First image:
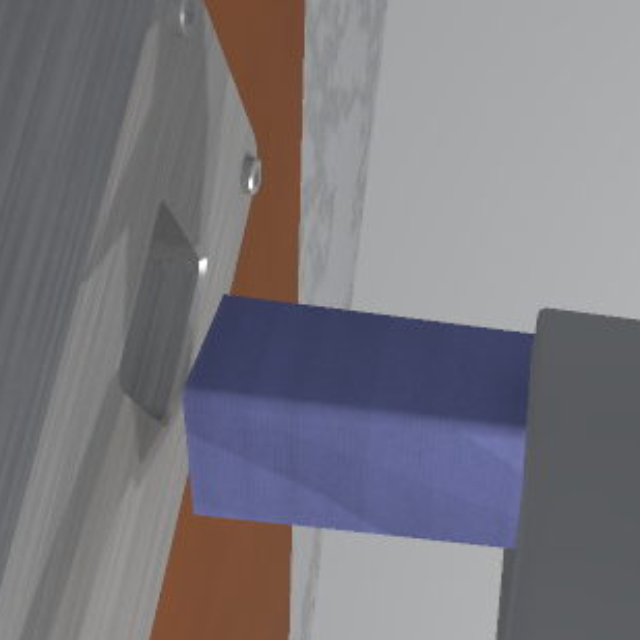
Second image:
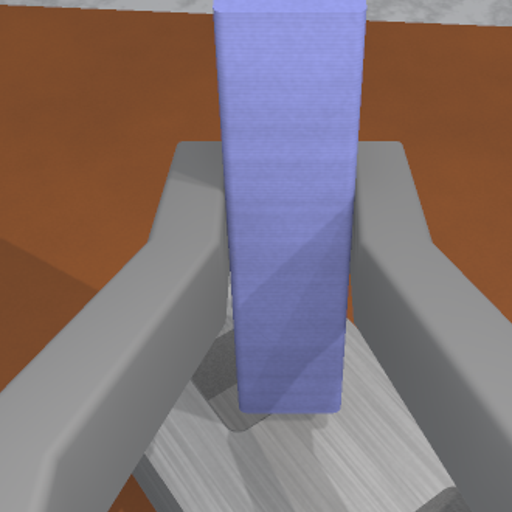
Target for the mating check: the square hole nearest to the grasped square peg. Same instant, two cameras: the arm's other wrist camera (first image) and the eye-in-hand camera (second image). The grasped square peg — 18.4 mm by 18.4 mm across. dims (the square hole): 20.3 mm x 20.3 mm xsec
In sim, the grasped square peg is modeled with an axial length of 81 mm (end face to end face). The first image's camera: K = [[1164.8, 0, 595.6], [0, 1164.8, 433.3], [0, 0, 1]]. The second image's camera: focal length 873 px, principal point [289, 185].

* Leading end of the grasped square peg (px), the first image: [210, 403]
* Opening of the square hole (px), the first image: [166, 316]
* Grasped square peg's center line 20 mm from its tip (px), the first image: [390, 424]
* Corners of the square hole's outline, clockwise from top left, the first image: [164, 193], [206, 263], [168, 425], [117, 380]
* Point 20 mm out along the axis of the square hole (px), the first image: [348, 347]
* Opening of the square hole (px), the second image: [249, 368]
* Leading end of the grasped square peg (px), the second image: [289, 371]
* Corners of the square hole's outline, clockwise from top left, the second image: [177, 358], [262, 310], [322, 378], [235, 433]
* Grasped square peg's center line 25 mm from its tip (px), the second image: [289, 279]
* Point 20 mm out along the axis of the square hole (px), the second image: [247, 304]
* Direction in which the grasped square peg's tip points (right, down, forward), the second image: [0.00, 0.76, 0.66]
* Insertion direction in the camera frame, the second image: [-0.02, 0.72, 0.69]
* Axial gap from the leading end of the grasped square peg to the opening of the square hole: 5.7 mm
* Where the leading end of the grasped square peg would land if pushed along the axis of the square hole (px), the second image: [289, 388]
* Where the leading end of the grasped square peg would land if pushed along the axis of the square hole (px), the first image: [158, 395]
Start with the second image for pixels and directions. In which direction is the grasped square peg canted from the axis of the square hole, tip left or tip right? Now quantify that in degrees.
1° right
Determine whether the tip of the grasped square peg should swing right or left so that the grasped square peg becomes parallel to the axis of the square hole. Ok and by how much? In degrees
1° left
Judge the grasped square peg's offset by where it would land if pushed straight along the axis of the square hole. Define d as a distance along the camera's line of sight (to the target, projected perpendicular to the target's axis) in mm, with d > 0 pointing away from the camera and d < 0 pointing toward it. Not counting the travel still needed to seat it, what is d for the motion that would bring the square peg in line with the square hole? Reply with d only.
4.5
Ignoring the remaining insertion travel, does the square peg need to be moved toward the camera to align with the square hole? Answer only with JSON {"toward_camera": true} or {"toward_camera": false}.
{"toward_camera": false}
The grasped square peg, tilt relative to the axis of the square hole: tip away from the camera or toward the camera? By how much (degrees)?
3° toward
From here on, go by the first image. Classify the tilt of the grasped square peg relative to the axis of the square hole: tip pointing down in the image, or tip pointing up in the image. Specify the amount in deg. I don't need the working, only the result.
3° down
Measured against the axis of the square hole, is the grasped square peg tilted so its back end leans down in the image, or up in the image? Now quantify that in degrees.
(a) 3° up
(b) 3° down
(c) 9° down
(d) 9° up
a
